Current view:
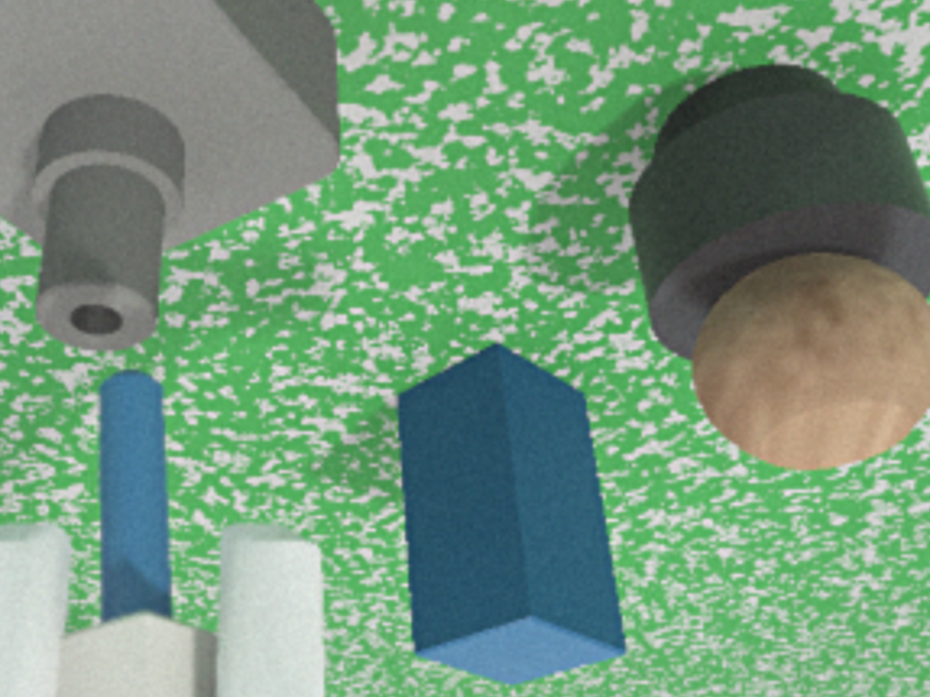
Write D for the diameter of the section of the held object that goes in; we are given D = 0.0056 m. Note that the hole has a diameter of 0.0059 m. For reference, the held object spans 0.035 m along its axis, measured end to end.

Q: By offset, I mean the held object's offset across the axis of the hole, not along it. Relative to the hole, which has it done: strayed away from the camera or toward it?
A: toward
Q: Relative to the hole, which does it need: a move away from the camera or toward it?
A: away
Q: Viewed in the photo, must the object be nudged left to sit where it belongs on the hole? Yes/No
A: Yes
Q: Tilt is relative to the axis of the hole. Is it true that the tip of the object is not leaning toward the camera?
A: No
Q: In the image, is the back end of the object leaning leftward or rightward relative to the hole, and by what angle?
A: Rightward, 5°
